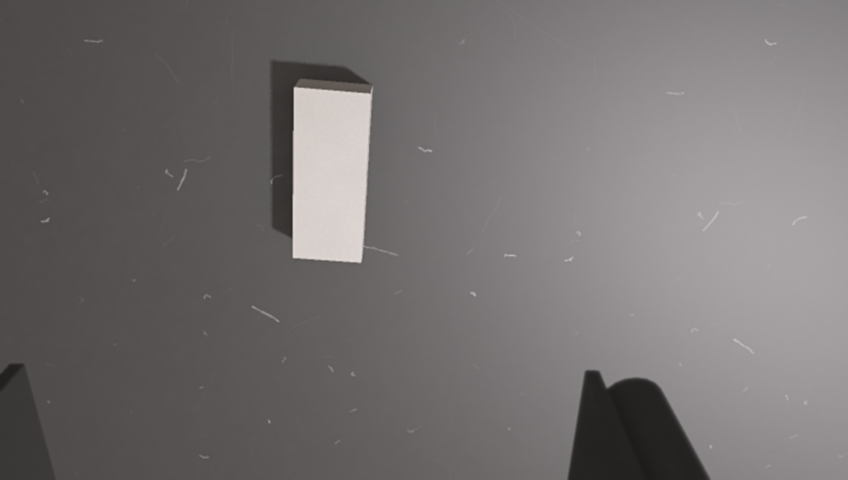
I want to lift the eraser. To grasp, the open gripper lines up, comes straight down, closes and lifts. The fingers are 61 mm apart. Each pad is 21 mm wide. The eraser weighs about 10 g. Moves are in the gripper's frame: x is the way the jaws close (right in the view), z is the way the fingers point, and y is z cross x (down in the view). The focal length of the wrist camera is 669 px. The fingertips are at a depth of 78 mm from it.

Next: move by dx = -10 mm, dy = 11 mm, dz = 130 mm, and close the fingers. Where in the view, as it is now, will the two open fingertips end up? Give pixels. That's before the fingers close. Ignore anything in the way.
(232, 164) and (438, 168)

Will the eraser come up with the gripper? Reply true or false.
true
